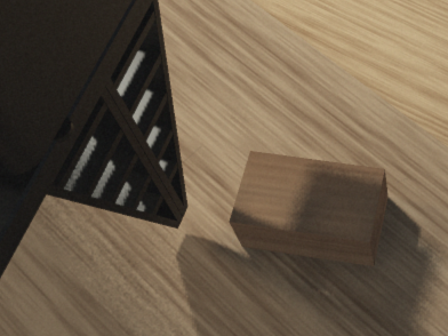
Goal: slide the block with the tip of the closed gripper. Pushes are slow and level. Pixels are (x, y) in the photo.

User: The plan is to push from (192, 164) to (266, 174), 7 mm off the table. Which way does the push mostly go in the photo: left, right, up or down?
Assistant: right

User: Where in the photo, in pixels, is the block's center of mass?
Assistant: (312, 208)

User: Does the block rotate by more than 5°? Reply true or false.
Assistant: true
